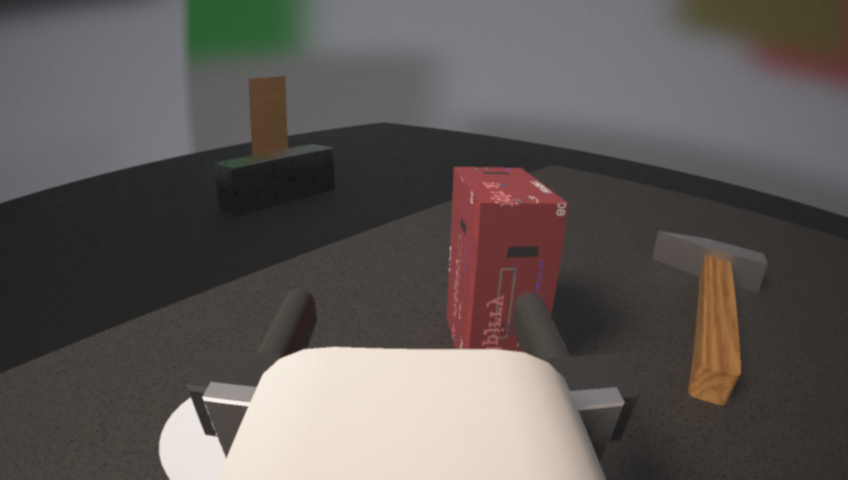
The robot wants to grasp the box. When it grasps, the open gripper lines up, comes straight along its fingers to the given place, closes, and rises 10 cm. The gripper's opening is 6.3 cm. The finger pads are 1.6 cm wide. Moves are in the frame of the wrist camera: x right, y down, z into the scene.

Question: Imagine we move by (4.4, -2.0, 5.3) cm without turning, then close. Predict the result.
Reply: It's held firmly, and lifts cleanly.

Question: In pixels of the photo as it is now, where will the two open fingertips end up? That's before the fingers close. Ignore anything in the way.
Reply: (444, 244) and (581, 246)

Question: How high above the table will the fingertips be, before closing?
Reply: 7.1 cm
